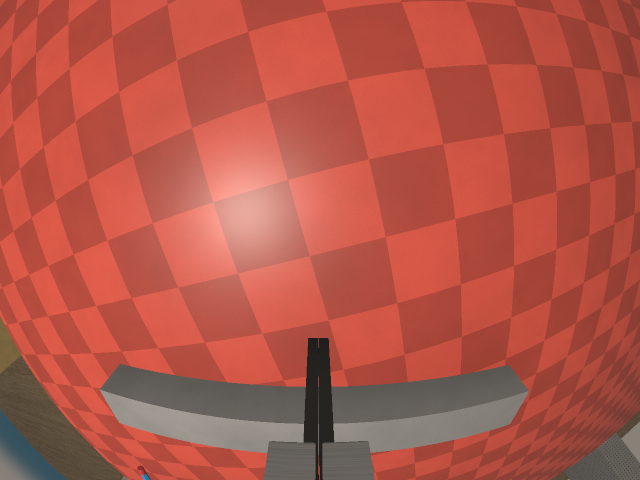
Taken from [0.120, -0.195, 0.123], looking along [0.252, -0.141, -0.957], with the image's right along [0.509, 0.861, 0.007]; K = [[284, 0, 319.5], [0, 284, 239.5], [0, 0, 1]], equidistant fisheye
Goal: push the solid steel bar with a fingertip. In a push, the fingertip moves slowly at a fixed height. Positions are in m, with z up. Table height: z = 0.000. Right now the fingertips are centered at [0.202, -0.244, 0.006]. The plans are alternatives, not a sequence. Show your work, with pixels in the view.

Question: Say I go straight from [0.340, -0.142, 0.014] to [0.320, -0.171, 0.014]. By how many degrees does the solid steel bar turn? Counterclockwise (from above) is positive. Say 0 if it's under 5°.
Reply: Center of mass: [311, 421]
Path: [525, 401] to [490, 409]
Looking along the push, its line passes 0.003 m left of the center of mass.
That leaves almost no lever to turn it.
Answer: 0

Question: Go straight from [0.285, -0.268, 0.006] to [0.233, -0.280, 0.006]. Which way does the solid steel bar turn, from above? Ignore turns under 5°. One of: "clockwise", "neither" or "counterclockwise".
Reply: Center of mass: [311, 421]
Path: [349, 437] to [293, 404]
Looking along the push, its line passes 0.003 m left of the center of mass.
That leaves almost no lever to turn it.
Answer: neither

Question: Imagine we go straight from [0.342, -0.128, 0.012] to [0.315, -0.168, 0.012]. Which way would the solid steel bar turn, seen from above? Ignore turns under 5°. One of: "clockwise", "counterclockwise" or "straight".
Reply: Center of mass: [311, 421]
Path: [537, 390] to [491, 402]
The line of the push goes through the center of mass.
That leaves almost no lever to turn it.
Answer: straight

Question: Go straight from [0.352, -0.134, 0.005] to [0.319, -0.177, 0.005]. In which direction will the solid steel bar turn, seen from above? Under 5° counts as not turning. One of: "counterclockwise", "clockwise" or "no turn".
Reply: Center of mass: [311, 421]
Path: [528, 395] to [479, 404]
Looking along the push, its line passes 0.001 m right of the center of mass.
That leaves almost no lever to turn it.
Answer: no turn
